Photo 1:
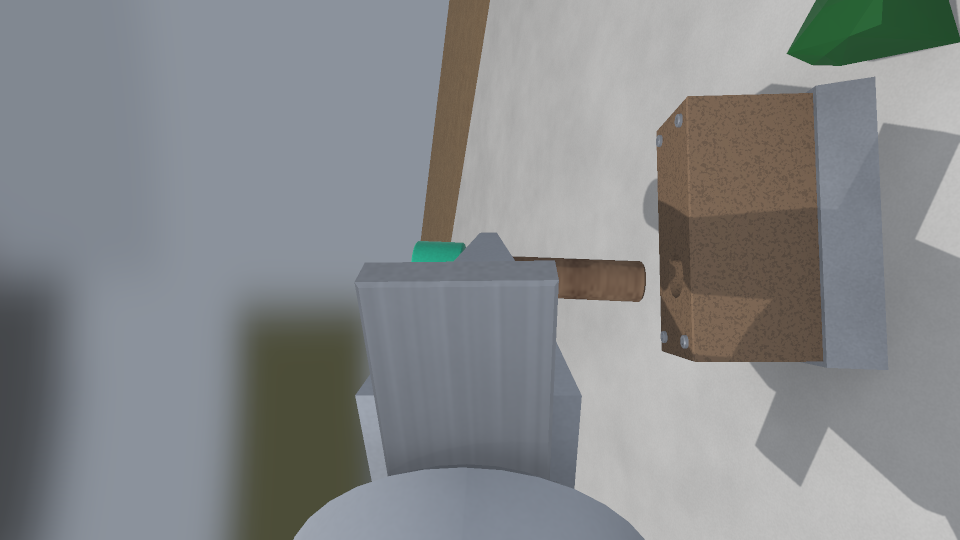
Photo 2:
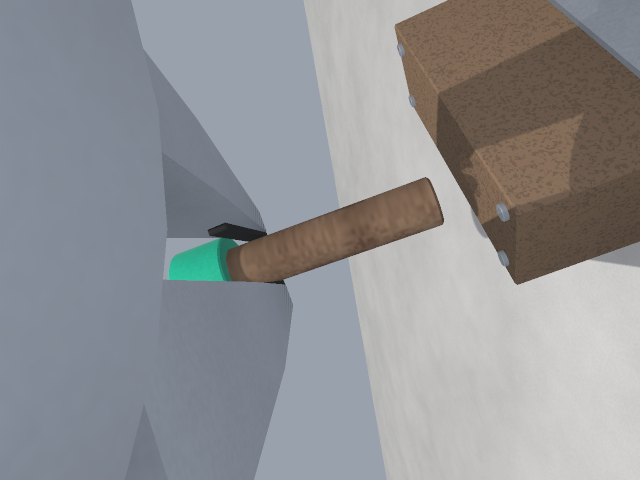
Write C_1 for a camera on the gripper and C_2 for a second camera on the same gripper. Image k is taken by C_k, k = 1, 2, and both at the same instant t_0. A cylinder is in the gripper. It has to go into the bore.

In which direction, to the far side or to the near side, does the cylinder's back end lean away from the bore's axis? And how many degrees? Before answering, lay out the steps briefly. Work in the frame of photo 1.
If it were straight, the cylinder would be seen about 75° from end-on
It's seen about 76° from end-on
Its back end leans 76 - 75 = 1° to the far side, so its tip points to the near side
So: far side, 1 degree

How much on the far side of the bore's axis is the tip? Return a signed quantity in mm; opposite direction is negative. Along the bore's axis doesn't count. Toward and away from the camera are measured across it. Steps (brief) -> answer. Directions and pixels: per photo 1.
Photo 1: tip at (641, 281), bore at (675, 276)
Photo 2: tip at (436, 200), bore at (468, 171)
Let g be the gap along the axis, d the offset away from photo 1's camera, and s the offset downward in photo 1
s ≈ 1.7 mm
In photo 1 it looks 10.7 mm out along the axis: 0.95 g + 0.31 d = 10.7
In photo 2 it looks 3.8 mm across the axis (down is positive): 0.59 d + 0.8 s = 3.8
Solving: g = 9.9 mm, d = 4.1 mm
So: +4.1

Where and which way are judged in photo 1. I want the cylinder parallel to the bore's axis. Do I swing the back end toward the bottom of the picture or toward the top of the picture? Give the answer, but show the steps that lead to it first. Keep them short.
Tip at (641, 281)
20 mm back along its center line: (580, 279)
If it were straight, that would be at (580, 282)
The difference has a component of 3.1 px toward the top of the picture
At about 2.98 px/mm, that's 3.1 / 2.98 = 1.0 mm
Its back end leans asin(1.0 / 20) = 3° that way, so its tip points toward the bottom of the picture
So: down
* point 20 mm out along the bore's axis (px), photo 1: (613, 276)
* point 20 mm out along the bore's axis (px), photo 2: (395, 201)
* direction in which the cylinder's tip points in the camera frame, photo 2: [0.93, -0.33, -0.19]
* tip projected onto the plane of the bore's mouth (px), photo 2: (472, 185)
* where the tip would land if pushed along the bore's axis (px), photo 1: (671, 281)

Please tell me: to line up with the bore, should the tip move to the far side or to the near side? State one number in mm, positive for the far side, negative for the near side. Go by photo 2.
-2.3

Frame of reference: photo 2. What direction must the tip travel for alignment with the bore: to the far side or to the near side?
near side

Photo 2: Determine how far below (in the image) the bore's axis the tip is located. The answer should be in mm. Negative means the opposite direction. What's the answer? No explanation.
+3.8

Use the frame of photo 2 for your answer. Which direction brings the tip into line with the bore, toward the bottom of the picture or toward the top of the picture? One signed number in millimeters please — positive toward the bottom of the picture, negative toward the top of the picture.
-3.8
